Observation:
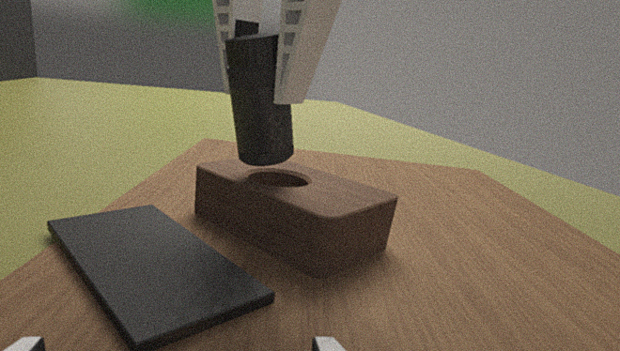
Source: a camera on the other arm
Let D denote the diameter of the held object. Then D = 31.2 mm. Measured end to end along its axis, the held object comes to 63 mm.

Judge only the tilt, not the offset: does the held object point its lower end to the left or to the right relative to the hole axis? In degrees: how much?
right, 11°

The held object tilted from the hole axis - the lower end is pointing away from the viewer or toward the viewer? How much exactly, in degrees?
away, 7°
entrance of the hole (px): [278, 176]
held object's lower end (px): [266, 157]
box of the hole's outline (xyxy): [248, 168, 308, 186]
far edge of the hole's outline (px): [278, 169]
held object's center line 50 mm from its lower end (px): [257, 64]
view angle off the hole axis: 75°
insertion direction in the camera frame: [-0.08, 0.93, 0.36]
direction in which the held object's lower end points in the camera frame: [0.13, 0.88, 0.45]
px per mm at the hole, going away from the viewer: 0.4
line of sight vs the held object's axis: 70°

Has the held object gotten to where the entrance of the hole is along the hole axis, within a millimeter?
no
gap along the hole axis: 12.5 mm
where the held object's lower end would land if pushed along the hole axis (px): [264, 178]
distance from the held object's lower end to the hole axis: 11.2 mm
